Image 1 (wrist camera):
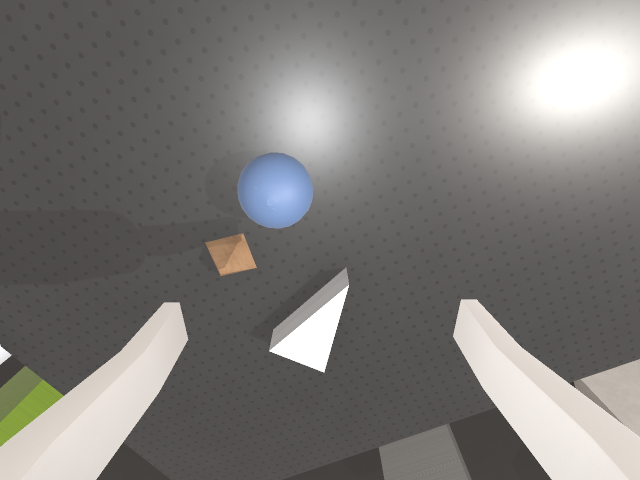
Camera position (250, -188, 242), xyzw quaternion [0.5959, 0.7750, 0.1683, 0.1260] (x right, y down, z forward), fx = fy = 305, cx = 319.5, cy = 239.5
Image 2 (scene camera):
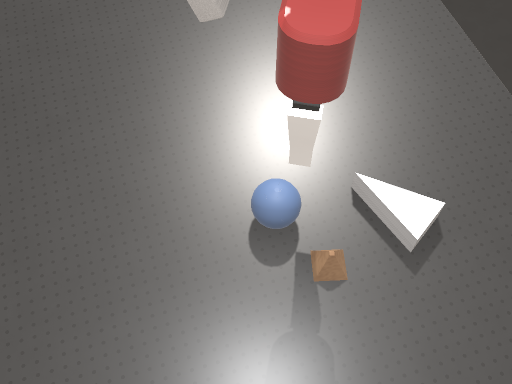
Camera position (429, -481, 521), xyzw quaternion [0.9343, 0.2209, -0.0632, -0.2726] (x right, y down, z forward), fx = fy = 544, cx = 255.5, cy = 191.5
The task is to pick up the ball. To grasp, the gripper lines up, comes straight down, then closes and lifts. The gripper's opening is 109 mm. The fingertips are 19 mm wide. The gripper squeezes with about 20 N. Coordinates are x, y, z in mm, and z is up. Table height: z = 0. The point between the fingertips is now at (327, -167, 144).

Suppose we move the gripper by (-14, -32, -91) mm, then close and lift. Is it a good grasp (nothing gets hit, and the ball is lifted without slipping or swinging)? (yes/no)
no
